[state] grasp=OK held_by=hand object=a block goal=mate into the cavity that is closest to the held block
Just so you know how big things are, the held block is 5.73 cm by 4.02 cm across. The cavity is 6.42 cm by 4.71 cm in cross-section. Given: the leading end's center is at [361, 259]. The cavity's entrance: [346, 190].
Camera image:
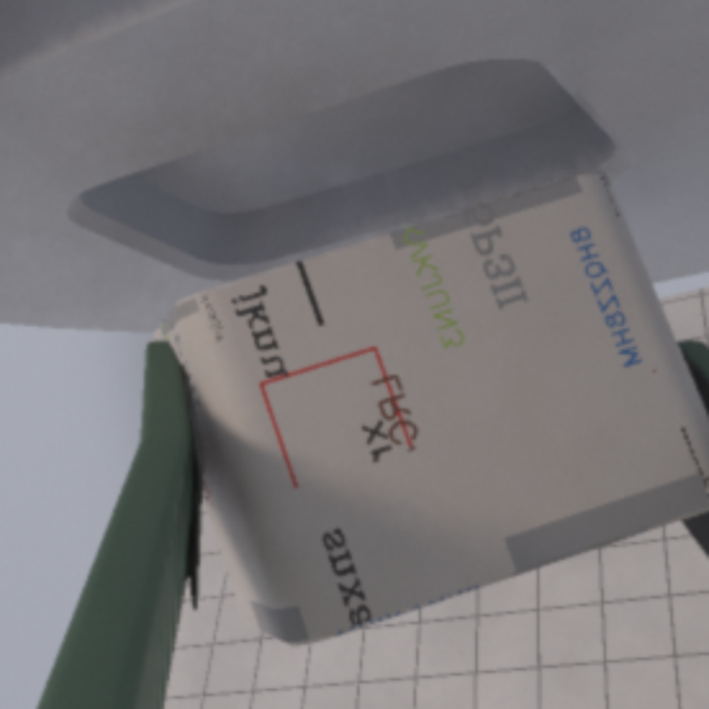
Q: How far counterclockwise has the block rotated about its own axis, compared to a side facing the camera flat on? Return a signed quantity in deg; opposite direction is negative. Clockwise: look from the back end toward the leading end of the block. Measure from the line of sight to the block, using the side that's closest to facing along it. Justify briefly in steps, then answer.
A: Across its leading end, its midline runs from [163, 320] to [552, 200]
Square to the camera, that would run from [166, 325] to [567, 189]
So it's rolled about 17° clockwise
Final answer: -17
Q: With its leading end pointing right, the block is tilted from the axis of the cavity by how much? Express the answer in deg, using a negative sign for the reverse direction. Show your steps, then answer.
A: Leading end at [361, 259]
30 mm back along its center line: [441, 476]
If it were straight, that would be at [395, 483]
The difference has a component of 46.8 px right
At about 8.01 px/mm, that's 46.8 / 8.01 = 5.8 mm
Its back end leans asin(5.8 / 30) = 11° that way, so its leading end points left
Final answer: -11
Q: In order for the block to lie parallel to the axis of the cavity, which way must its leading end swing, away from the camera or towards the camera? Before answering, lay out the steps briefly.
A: If it were straight, the block would be seen about 72° from end-on
It's seen about 84° from end-on
Its back end leans 84 - 72 = 12° away from the camera, so its leading end points towards the camera
Final answer: away
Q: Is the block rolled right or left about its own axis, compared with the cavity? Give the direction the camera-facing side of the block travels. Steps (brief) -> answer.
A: Across its leading end, its midline runs from [163, 320] to [552, 200]
Matched to the cavity, that would run from [188, 325] to [563, 182]
So it's rolled about 37° right
Final answer: right
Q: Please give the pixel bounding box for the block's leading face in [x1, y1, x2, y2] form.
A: [150, 164, 614, 338]
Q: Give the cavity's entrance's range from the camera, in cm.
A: 18.5 cm
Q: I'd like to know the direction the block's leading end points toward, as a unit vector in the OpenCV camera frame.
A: [-0.30, -0.93, 0.22]
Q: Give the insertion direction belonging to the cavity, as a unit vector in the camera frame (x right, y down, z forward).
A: [-0.06, -0.92, 0.39]
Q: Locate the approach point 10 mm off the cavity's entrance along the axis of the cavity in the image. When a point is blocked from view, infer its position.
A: [356, 258]
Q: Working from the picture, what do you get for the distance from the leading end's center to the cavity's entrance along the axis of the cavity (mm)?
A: 9.5 mm
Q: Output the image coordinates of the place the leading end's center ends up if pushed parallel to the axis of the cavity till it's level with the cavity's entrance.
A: [351, 194]
